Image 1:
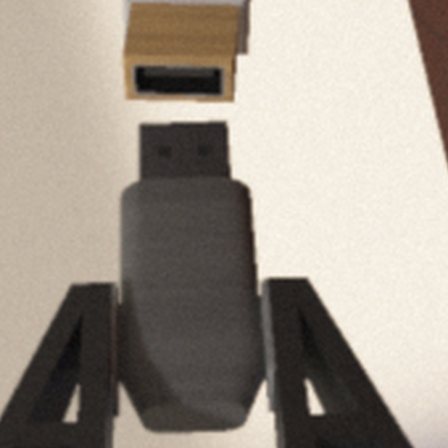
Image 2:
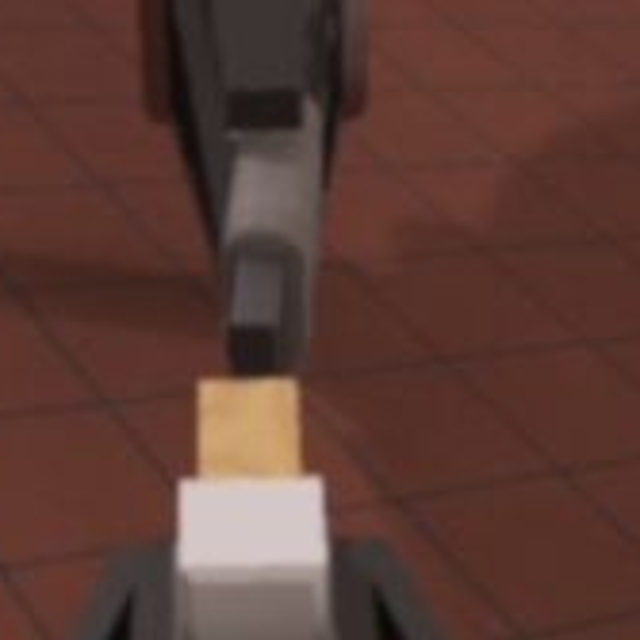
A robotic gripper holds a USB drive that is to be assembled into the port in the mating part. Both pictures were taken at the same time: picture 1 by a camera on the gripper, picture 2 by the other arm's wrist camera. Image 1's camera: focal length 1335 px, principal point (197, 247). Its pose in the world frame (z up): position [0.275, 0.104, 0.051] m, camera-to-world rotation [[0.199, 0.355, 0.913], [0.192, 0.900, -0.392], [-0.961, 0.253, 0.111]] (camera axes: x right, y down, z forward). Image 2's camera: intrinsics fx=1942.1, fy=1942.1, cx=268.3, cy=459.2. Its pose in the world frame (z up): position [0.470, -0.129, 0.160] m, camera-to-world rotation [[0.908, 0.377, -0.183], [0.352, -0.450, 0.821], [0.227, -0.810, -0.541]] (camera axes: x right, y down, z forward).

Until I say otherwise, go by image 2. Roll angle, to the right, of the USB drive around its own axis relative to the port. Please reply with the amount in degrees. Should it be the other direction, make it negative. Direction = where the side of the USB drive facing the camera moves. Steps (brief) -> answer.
Across its leading end, its midline runs from (230, 377) to (279, 379)
Matched to the port, that would run from (230, 377) to (279, 379)
So it's rolled about 0°
So: 0

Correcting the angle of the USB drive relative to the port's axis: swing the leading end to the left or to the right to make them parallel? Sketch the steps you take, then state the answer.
Leading end at (255, 378)
30 mm back along its center line: (277, 209)
If it were straight, that would be at (249, 186)
The difference has a component of 27.3 px to the right
At about 9.7 px/mm, that's 27.3 / 9.7 = 2.8 mm
Its rear end leans asin(2.8 / 30) = 5° that way, so its leading end points to the left
So: right

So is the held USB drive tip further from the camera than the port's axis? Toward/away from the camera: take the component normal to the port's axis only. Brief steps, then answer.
Image 2: leading end at (255, 378), port at (249, 444)
Image 1: leading end at (183, 132), port at (178, 80)
Let g be the gap along the axis, d the offset away from image 2's camera, and s the offset to the right in image 2
s ≈ 0.7 mm
In image 2 it looks 6.1 mm out along the axis: 0.68 g - 0.73 d = 6.1
In image 1 it looks 1.5 mm across the axis (right is positive): 0.99 d + 0.12 s = 1.5
Solving: g = 10.5 mm, d = 1.4 mm
So: yes

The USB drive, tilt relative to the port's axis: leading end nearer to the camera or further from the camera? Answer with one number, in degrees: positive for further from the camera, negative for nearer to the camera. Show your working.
Leading end at (255, 378)
30 mm back along its center line: (277, 209)
If it were straight, that would be at (249, 186)
The difference has a component of 22.8 px further from the camera
At about 7.93 px/mm, that's 22.8 / 7.93 = 2.9 mm
Its rear end leans asin(2.9 / 30) = 6° that way, so its leading end points nearer to the camera
So: -6
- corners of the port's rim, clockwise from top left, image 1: (133, 65), (222, 67), (223, 95), (135, 93)
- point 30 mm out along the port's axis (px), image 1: (160, 228)
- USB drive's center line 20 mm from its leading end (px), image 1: (187, 245)
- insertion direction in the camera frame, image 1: [0.06, -0.70, 0.71]
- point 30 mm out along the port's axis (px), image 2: (244, 236)
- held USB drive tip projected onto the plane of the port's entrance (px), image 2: (257, 456)
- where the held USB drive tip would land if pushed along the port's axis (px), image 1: (188, 84)

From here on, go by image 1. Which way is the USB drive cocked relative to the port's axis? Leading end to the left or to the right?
left
